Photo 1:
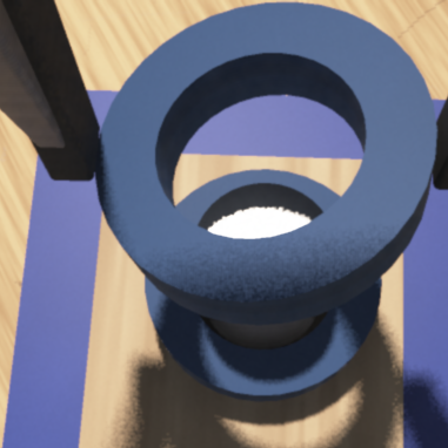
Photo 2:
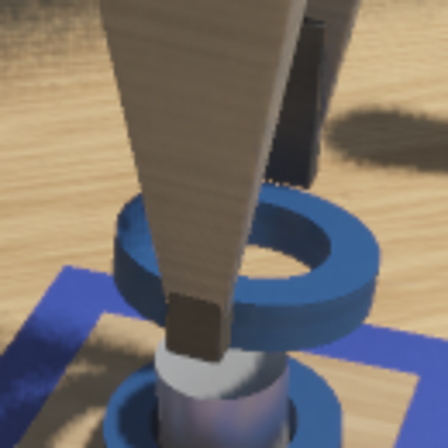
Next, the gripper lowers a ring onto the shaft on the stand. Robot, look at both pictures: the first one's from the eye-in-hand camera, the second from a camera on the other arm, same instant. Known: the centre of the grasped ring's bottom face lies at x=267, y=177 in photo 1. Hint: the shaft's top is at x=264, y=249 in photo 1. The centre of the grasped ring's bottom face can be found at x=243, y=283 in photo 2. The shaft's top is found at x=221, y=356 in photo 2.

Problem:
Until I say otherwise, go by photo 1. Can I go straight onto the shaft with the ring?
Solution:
Not yet. Swing the ring's top 10° to the right and 5° toward the viewer, pivoting on its lower end. Move the ring 4.6 mm toward the viewer. Then guide it straight on.

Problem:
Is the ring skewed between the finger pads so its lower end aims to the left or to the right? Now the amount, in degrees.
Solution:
right, 10°
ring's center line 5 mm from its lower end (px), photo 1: x=262, y=159
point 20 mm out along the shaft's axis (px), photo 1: x=266, y=201
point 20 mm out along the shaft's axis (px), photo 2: x=219, y=269
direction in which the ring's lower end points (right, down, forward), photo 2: [-0.15, 0.81, 0.56]
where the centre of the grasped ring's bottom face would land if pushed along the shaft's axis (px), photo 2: x=245, y=360
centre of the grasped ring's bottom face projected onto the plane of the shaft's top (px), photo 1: x=264, y=224
